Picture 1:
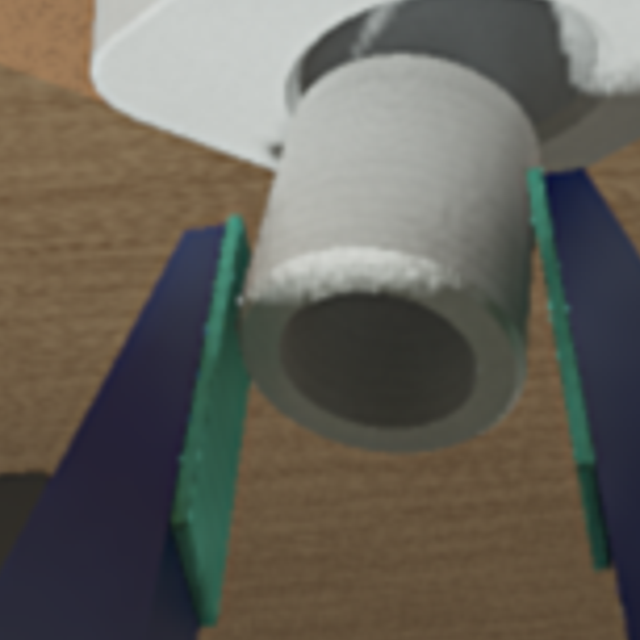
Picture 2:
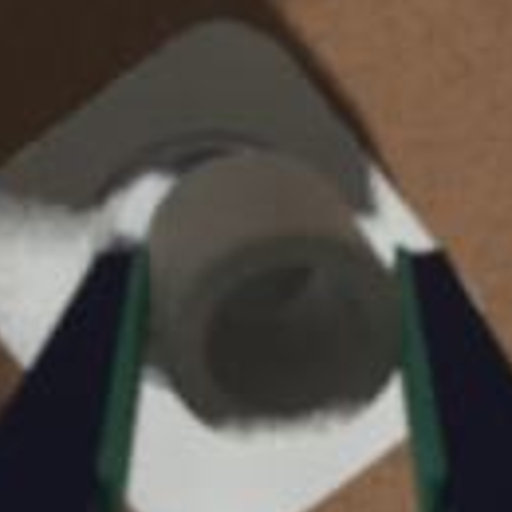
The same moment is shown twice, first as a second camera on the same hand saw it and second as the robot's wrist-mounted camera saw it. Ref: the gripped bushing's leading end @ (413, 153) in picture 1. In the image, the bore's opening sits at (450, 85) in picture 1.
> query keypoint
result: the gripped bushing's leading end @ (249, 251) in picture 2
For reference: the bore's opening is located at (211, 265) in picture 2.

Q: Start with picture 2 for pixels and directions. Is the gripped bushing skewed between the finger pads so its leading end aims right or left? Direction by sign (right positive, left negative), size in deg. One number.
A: -10

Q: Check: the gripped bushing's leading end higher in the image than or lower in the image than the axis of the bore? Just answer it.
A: Higher

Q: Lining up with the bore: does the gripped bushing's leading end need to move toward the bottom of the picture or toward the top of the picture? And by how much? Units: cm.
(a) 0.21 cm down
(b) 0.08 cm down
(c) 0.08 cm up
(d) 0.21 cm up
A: a

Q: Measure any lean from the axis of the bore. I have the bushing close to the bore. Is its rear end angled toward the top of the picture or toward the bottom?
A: Bottom

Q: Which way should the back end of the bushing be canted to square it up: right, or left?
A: It should be canted left.

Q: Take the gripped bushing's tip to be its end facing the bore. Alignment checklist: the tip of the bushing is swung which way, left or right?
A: left

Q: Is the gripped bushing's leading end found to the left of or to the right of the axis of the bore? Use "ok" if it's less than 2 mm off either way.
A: Right

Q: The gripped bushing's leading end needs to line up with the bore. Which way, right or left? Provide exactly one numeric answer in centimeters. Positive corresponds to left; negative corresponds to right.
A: 0.46
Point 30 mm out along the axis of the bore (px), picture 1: (491, 390)
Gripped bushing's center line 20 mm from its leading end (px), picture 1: (385, 318)
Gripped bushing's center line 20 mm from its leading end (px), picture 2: (279, 324)
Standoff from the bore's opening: 0.56 cm
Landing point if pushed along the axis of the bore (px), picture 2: (249, 249)
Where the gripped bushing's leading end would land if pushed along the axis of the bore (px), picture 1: (408, 103)

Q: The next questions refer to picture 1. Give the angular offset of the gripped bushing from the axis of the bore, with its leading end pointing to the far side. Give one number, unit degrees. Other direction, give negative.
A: 19
